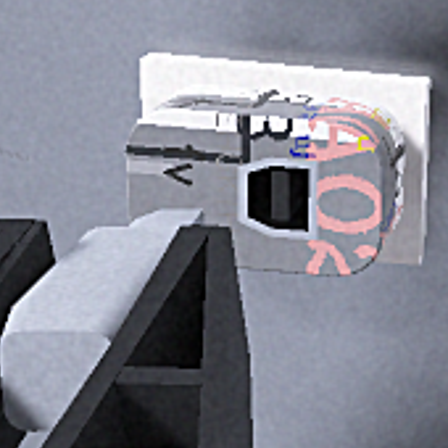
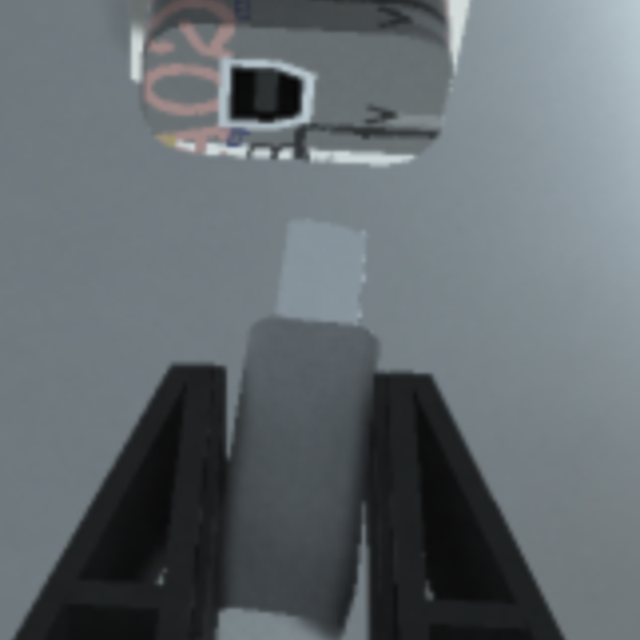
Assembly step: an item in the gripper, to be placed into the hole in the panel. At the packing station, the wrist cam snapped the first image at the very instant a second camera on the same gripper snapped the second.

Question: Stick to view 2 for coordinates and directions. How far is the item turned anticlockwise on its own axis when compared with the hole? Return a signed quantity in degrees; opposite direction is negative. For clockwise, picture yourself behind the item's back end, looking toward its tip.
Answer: +3
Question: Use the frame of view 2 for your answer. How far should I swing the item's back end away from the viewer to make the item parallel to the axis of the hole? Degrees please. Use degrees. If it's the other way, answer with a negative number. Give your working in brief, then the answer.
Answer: If it were straight, the item would be seen about 52° from end-on
It's seen about 54° from end-on
Its back end leans 54 - 52 = 2° away from the viewer, so its tip points toward the viewer
=> -2
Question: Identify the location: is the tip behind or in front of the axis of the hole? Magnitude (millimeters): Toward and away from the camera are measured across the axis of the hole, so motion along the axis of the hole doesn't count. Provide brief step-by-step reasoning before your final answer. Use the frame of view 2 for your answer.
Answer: View 2: tip at (327, 246), hole at (266, 95)
View 1: tip at (172, 242), hole at (278, 197)
Let g be the gap along the axis, d the offset away from view 2's camera, and s the offset to the right in view 2
s ≈ 6.6 mm
In view 2 it looks 14.2 mm out along the axis: 0.73 g + 0.68 d - 0.02 s = 14.2
In view 1 it looks 11.2 mm out along the axis: 0.4 g - 0.7 d + 0.59 s = 11.2
Solving: g = 19.2 mm, d = 0.5 mm
=> behind, 0.5 mm
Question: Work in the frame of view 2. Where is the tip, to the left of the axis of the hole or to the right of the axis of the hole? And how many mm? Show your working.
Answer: Tip at (327, 246), hole at (266, 95)
Gap along the axis ≈ 19.0 mm
Pushed straight in, it lands at (329, 101)
Its miss has a component of 63.9 px to the right
Scale that way ≈ 9.66 px/mm
Offset = 63.9 / 9.66 = 6.6 mm
=> right, 6.6 mm
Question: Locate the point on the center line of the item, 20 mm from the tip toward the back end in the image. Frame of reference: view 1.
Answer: (121, 304)
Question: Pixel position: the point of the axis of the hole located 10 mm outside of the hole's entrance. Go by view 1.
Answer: (255, 223)
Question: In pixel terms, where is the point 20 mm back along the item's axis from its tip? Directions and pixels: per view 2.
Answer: (304, 429)
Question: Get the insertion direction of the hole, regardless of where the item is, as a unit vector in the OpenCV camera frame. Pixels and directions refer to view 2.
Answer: [0.09, -0.78, 0.62]
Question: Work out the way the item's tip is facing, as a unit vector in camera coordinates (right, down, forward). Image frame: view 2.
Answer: [0.17, -0.79, 0.59]
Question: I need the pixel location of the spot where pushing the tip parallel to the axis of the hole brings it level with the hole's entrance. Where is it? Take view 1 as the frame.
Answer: (224, 190)
